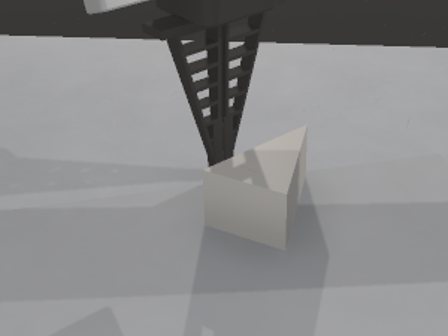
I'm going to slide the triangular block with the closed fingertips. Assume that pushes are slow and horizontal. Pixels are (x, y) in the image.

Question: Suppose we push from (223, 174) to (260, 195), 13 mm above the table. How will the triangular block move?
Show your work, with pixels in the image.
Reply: In the image, it goes mostly right.
The center of mass is at (266, 189). Projected to the push's height, it's at (266, 199).
The push's line passes through the center of mass.
Pushing right, through the center of mass, slides it with almost no turn.
Answer: It slides along with almost no turn.
